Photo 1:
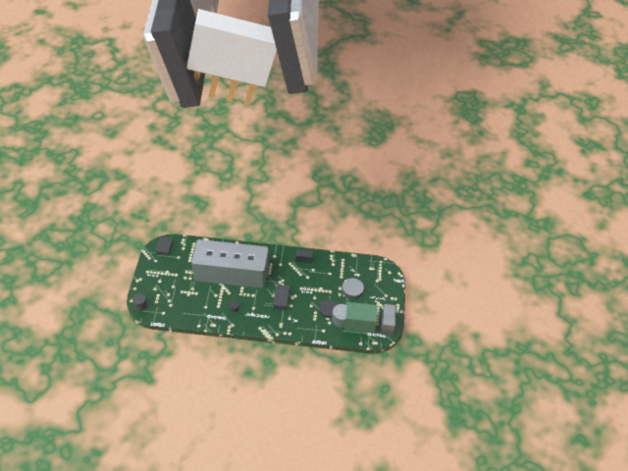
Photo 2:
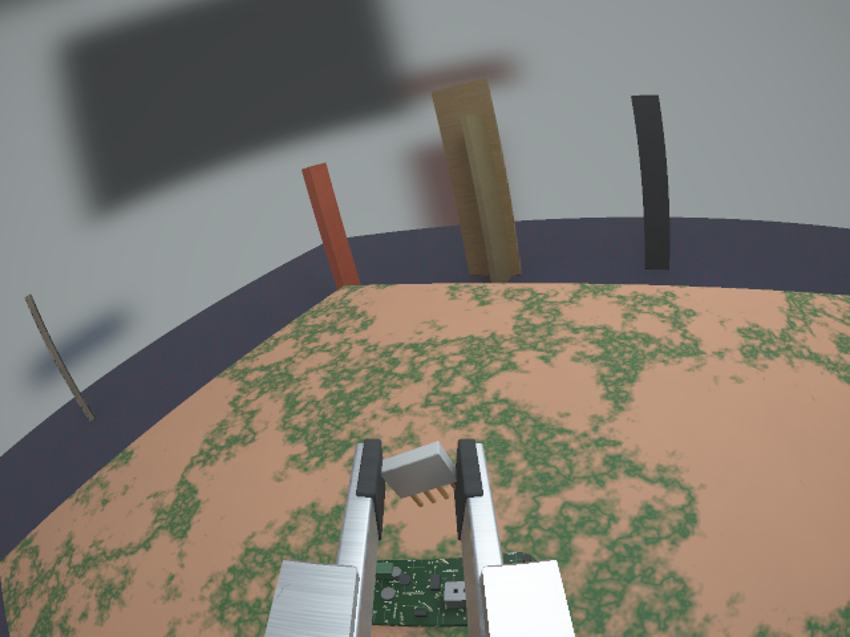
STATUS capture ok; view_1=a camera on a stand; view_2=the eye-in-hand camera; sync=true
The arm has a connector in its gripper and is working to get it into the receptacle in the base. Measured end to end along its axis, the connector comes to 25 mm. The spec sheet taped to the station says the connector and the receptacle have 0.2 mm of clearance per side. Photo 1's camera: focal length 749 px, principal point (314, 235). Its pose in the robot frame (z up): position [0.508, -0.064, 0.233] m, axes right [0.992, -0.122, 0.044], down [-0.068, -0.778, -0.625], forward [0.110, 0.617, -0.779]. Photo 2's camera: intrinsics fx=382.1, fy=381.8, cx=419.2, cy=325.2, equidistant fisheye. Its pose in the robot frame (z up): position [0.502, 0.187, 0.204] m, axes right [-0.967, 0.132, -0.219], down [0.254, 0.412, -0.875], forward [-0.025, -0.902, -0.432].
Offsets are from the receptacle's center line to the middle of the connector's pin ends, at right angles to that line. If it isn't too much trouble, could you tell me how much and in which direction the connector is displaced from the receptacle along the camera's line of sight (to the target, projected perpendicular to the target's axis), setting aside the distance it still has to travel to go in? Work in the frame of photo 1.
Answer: 3.6 mm toward the camera
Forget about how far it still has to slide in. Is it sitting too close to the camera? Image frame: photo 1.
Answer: Yes
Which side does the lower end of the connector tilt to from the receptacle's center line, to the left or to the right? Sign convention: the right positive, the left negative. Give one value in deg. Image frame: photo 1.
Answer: -14
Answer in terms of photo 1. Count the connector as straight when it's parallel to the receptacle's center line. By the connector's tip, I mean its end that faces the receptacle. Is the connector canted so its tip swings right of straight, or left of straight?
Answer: Left
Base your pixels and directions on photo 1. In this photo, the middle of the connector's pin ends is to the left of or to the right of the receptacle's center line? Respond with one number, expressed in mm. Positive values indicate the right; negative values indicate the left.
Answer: 0.4
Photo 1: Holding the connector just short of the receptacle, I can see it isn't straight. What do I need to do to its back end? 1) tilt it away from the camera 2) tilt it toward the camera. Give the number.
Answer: 1
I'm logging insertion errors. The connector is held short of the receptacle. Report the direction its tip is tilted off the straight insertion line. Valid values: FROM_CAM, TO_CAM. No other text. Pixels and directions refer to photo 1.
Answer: FROM_CAM
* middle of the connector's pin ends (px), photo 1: (220, 97)
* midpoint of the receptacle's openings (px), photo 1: (230, 255)
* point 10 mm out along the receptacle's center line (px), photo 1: (228, 238)
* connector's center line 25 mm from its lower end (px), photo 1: (238, 26)
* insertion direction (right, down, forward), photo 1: [-0.04, 0.63, 0.78]
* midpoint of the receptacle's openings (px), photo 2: (470, 590)
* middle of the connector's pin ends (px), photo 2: (440, 499)
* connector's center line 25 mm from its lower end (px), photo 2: (408, 457)
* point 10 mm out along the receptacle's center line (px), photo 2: (468, 582)
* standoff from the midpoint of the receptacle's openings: 77.8 mm
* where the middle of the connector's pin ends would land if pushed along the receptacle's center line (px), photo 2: (468, 584)
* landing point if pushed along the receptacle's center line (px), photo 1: (231, 262)
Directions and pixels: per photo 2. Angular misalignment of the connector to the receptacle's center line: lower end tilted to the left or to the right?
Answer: right
